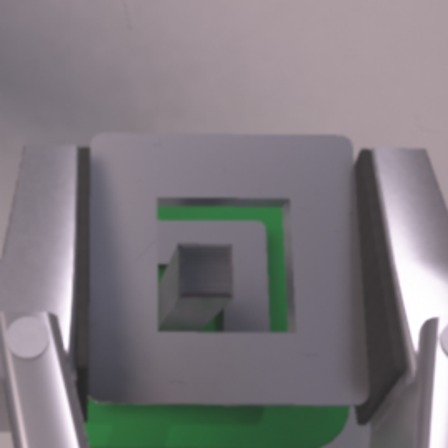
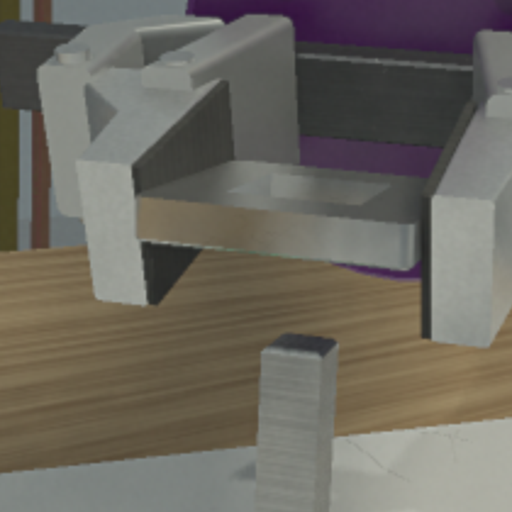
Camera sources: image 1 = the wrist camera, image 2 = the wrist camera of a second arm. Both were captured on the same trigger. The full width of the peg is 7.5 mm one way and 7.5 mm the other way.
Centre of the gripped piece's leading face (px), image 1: x=219, y=270
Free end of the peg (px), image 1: x=206, y=269
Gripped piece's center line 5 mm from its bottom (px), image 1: x=225, y=263
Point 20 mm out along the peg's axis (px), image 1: x=224, y=243
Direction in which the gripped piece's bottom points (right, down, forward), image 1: [0.00, 0.28, 0.96]
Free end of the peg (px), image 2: x=301, y=342
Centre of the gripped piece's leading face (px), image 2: x=310, y=228
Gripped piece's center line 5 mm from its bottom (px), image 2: x=312, y=188
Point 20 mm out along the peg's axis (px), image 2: x=308, y=180
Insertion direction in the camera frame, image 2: [-0.06, 0.98, 0.17]
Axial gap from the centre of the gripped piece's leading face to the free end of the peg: 1.4 cm
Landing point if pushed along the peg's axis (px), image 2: x=305, y=337
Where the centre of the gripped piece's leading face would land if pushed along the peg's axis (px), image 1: x=207, y=286

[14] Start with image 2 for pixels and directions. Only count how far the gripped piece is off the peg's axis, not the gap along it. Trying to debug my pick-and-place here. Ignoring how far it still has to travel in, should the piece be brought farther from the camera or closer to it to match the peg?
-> Closer

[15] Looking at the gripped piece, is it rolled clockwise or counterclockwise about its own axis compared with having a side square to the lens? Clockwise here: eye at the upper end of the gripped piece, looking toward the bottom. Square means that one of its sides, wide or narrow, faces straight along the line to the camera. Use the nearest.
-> Clockwise

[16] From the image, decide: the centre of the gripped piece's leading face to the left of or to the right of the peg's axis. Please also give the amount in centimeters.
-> Right, 0.1 cm

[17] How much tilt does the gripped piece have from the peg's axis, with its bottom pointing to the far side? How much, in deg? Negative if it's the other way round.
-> +0.2
